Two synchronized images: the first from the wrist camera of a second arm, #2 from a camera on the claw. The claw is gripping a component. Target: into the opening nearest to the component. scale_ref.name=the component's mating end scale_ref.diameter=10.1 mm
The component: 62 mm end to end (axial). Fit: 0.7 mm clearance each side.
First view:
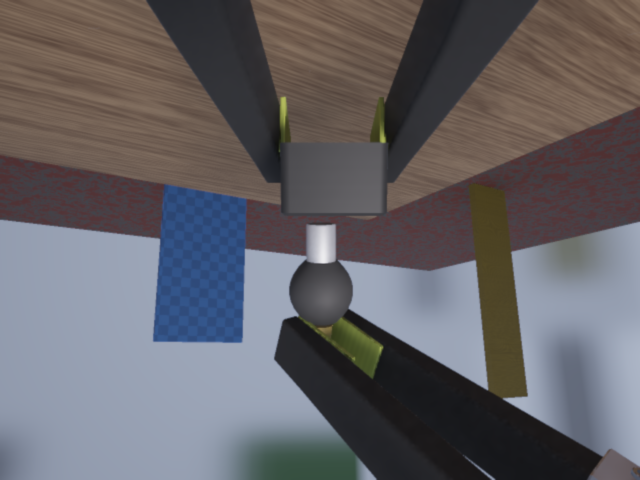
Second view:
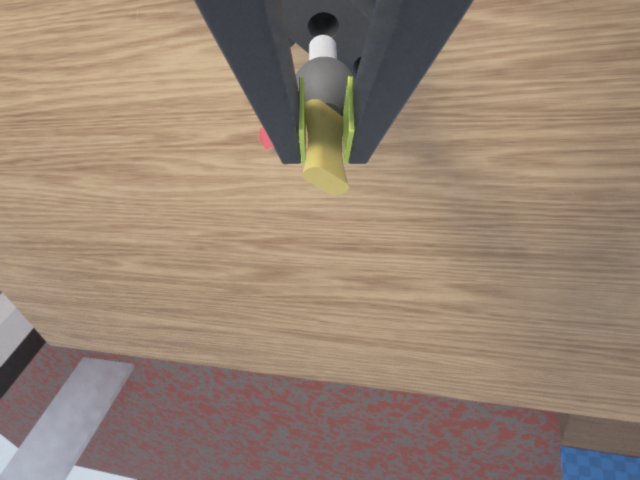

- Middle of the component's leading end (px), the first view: x=321, y=223
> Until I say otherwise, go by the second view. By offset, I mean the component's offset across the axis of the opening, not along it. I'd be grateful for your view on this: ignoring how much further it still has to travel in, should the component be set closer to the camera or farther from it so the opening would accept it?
closer
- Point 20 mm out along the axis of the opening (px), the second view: x=324, y=63
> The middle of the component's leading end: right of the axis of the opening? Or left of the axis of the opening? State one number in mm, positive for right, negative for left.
-0.3
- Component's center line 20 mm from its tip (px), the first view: x=321, y=280
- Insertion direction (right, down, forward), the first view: [0.00, -0.99, -0.14]
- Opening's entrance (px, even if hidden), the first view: x=328, y=204
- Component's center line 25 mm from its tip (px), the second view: x=324, y=95
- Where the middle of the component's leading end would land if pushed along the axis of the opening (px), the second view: x=322, y=34
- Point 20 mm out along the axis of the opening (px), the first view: x=328, y=263
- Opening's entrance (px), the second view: x=323, y=26
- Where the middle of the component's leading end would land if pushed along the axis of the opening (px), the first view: x=321, y=204
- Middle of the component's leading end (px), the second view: x=322, y=46
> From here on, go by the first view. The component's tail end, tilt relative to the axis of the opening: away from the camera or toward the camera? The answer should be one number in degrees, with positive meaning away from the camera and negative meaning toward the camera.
0.0
